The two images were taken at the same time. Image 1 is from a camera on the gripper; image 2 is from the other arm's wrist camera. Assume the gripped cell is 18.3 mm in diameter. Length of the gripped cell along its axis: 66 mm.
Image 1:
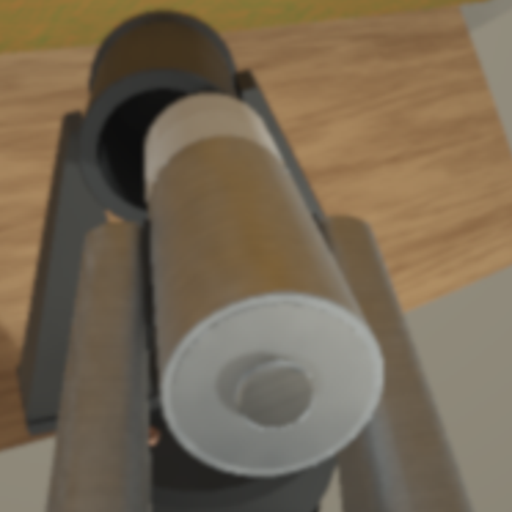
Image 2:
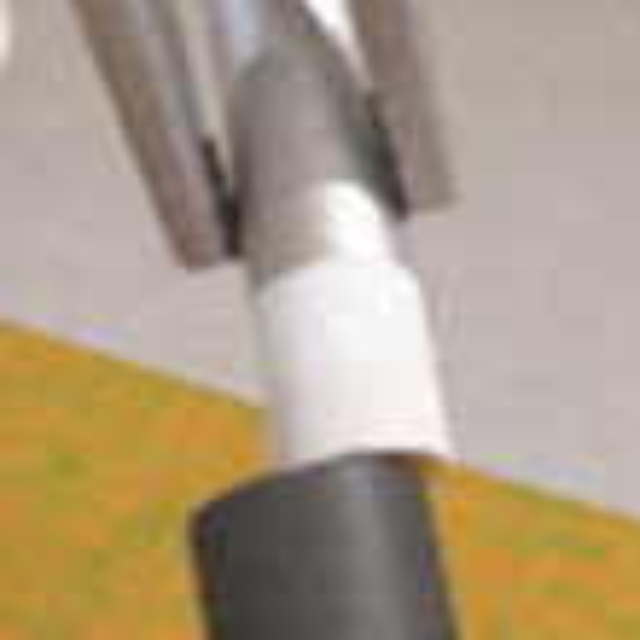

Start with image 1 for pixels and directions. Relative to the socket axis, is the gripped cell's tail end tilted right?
Yes
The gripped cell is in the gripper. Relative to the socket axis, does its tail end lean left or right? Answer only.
Right
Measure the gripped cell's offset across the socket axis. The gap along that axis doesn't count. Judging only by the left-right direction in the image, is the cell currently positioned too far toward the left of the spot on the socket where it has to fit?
No
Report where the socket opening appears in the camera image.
[163, 152]
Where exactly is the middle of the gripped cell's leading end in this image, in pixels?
[207, 153]
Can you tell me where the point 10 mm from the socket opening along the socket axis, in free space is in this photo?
[162, 174]
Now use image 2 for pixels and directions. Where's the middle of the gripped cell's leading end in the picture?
[364, 482]
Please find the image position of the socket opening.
[305, 506]
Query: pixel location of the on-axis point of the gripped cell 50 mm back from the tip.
[294, 86]
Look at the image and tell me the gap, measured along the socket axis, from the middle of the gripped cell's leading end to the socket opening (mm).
1.0 mm
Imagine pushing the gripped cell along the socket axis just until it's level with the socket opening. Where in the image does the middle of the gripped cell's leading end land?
[366, 491]
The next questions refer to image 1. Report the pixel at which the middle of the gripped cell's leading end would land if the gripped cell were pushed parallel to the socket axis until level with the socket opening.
[207, 151]
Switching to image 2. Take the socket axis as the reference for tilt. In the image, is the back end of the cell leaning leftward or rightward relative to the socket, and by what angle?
Rightward, 2°
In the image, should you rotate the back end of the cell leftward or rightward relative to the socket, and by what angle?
Leftward, 2°
